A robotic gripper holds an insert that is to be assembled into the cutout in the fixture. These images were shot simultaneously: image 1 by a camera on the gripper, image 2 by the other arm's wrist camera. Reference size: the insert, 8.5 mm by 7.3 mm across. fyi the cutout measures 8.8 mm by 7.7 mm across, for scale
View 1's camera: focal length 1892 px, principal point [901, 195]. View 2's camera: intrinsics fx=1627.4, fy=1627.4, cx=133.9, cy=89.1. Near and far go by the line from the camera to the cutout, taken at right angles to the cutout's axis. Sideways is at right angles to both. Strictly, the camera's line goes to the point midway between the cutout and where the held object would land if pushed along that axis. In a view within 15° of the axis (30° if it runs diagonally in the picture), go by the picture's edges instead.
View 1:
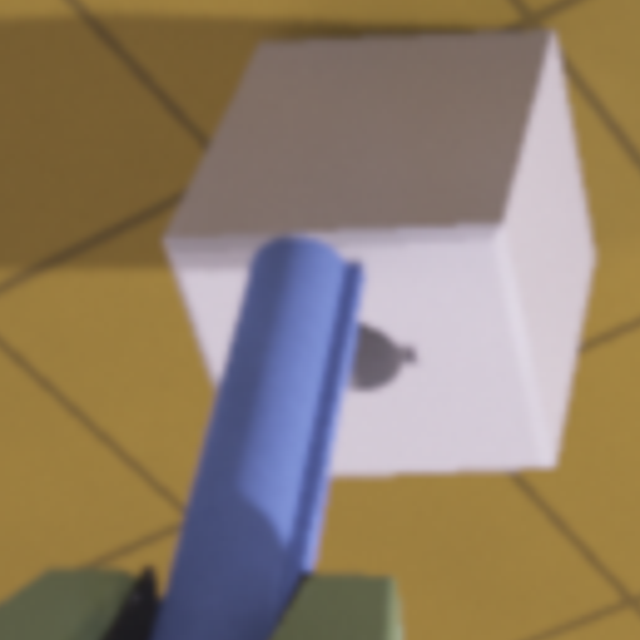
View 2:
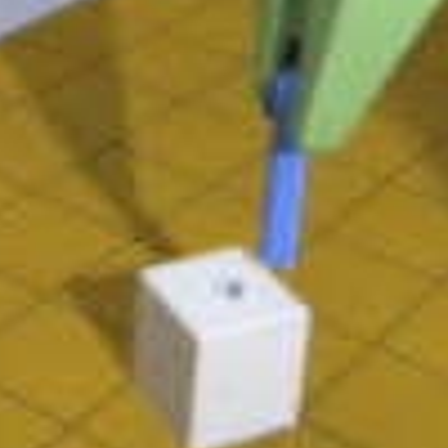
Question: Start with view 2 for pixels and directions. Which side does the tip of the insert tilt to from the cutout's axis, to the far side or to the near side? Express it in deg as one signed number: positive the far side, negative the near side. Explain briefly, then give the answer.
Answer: If it were straight, the insert would be seen about 57° from end-on
It's seen about 52° from end-on
Its back end leans 57 - 52 = 5° to the near side, so its tip points to the far side
Answer: 5
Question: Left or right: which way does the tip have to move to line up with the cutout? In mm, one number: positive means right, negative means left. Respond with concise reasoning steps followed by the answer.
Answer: Tip at [276, 255], cutout at [225, 285]
Gap along the axis ≈ 4.1 mm
Pushed straight in, it lands at [274, 271]
Its miss has a component of 47.3 px right
Scale that way ≈ 4.7 px/mm
Offset = 47.3 / 4.7 = 10.1 mm
Answer: -10.1
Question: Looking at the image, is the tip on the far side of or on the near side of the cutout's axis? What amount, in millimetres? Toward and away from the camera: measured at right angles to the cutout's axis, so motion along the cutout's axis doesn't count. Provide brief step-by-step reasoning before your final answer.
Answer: View 2: tip at [276, 255], cutout at [225, 285]
View 1: tip at [300, 268], cutout at [355, 357]
Let g be the gap along the axis, d the offset away from view 2's camera, and s the offset to the right in view 2
s ≈ 10.1 mm
In view 2 it looks 7.5 mm out along the axis: 0.83 g + 0.56 d - 0.01 s = 7.5
In view 1 it looks -5.9 mm across the axis (right is positive): -0.99 d + 0.15 s = -5.9
Solving: g = 4.1 mm, d = 7.5 mm
Answer: Far side, 7.5 mm
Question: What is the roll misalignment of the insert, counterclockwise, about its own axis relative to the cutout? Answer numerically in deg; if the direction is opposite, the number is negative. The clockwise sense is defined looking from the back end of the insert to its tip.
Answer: -5
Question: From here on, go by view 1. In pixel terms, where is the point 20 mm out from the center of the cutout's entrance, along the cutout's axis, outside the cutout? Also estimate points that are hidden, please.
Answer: [295, 536]
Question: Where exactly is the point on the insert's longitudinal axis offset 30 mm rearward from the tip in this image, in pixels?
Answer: [229, 580]
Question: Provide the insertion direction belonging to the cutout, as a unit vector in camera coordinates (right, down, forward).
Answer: [-0.01, -0.59, 0.81]
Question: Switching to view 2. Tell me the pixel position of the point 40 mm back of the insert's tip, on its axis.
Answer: [291, 99]
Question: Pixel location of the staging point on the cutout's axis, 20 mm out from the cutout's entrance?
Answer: [233, 205]
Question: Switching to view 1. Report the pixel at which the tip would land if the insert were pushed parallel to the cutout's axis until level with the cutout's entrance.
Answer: [313, 235]
